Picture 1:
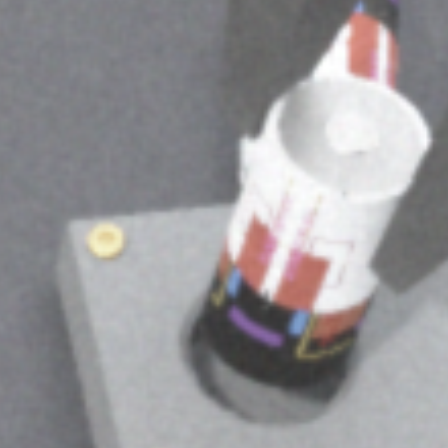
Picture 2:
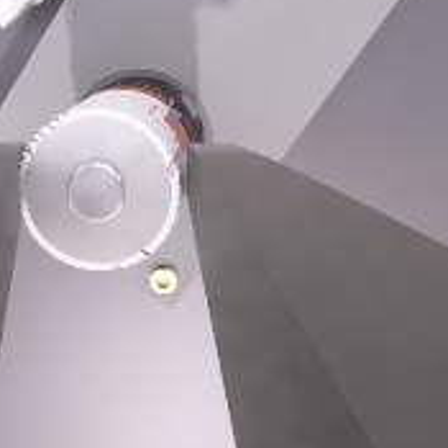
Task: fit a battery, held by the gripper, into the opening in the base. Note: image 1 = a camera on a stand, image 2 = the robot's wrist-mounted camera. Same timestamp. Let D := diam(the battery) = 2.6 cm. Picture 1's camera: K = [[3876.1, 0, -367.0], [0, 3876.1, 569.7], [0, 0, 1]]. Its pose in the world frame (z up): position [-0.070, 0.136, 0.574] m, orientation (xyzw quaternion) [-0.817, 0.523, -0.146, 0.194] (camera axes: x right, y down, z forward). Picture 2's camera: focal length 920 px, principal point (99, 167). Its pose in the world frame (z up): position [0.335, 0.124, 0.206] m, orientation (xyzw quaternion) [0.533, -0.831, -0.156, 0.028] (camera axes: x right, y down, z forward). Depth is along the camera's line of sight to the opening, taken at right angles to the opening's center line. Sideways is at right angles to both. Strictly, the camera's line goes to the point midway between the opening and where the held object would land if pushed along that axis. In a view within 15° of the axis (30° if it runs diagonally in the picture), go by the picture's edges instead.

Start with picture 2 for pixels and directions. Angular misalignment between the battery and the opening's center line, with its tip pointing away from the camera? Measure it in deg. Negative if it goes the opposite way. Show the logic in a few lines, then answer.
Tip at (135, 141)
50 mm back along its center line: (96, 190)
If it were straight, that would be at (109, 225)
The difference has a component of 28.4 px toward the camera
At about 6.0 px/mm, that's 28.4 / 6.0 = 4.7 mm
Its tail end leans asin(4.7 / 50) = 5° that way, so its tip points away from the camera
=> 5

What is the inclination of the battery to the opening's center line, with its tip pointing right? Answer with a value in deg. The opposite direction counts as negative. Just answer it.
4

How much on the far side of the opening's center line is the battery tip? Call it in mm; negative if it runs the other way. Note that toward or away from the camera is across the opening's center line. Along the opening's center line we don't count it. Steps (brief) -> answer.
Picture 2: tip at (135, 141), opening at (140, 140)
Picture 1: tip at (277, 328), opening at (270, 347)
Let g be the gap along the axis, d the offset away from picture 2's camera, and s the offset to the right in picture 2
s ≈ -0.8 mm
In picture 2 it looks 0.5 mm out along the axis: 0.27 g + 0.96 d + 0.01 s = 0.5
In picture 1 it looks 3.5 mm out along the axis: 0.55 g - 0.59 d - 0.59 s = 3.5
Solving: g = 4.7 mm, d = -0.8 mm
=> -0.8

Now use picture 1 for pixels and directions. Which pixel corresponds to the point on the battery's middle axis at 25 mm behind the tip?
(312, 235)

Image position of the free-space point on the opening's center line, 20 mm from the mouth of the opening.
(292, 284)

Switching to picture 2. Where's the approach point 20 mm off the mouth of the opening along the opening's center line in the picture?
(132, 167)

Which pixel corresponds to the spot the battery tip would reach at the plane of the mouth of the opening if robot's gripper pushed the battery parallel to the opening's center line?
(137, 135)

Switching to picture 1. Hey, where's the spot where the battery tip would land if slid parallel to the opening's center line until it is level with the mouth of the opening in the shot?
(272, 342)
